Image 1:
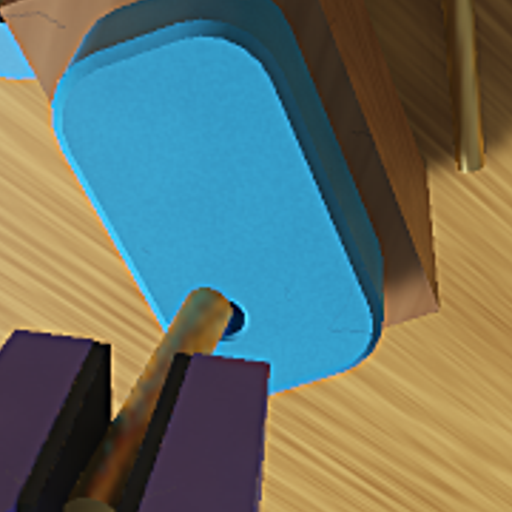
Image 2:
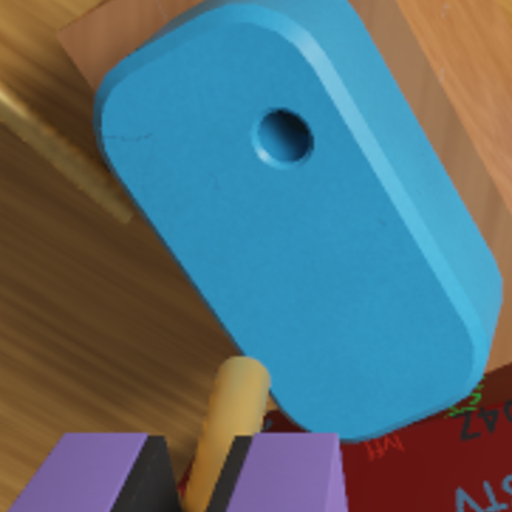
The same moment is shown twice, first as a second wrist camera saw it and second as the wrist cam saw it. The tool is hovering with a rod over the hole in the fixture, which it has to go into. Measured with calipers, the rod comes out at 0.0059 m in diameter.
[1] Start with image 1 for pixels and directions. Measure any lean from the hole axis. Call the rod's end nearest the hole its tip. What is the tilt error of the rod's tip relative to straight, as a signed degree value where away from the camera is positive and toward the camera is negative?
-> +2°
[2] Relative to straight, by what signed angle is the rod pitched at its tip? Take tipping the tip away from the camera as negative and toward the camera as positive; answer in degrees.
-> -2°
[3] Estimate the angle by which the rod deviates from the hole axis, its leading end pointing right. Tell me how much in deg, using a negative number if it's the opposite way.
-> 8
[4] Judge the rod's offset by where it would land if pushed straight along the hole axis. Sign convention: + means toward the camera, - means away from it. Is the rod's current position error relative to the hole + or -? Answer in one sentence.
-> The error is +.
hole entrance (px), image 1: (223, 319)
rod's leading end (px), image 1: (208, 309)
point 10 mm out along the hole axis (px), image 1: (216, 355)
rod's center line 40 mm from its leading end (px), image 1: (107, 493)
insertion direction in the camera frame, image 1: [-0.07, -0.61, 0.79]
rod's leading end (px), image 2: (243, 378)
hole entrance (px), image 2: (282, 139)
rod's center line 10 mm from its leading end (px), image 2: (232, 428)
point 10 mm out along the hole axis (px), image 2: (261, 167)
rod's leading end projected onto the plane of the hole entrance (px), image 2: (300, 277)
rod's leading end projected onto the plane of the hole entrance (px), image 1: (228, 210)
